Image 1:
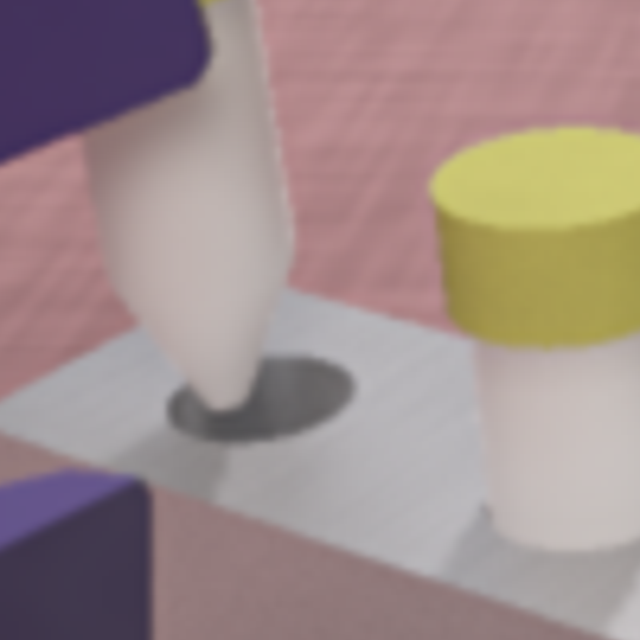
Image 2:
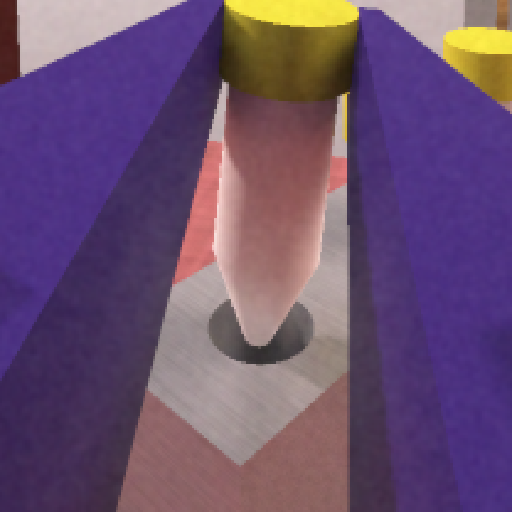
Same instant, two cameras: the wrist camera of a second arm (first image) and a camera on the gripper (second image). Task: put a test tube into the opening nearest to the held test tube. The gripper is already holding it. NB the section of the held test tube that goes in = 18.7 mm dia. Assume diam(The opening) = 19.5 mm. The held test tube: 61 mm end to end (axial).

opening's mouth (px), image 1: (261, 397)
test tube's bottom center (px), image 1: (226, 396)
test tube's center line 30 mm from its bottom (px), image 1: (180, 143)
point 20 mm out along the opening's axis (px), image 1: (236, 223)
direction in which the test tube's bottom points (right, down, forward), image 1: [0.01, 0.86, 0.51]
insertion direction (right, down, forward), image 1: [0.02, 0.90, 0.43]
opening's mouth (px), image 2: (261, 325)
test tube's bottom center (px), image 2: (257, 337)
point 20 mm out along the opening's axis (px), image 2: (261, 223)
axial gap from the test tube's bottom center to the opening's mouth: 0.4 mm
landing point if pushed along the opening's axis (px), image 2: (257, 339)
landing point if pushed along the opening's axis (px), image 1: (226, 399)
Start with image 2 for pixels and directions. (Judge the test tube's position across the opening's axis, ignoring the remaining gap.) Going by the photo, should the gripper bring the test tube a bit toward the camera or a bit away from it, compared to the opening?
A bit away from the camera, 3.6 mm.
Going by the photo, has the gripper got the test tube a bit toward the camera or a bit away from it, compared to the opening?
A bit toward the camera, 3.6 mm.
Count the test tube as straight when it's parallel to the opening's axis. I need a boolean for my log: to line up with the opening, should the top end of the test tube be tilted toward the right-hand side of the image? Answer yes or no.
no
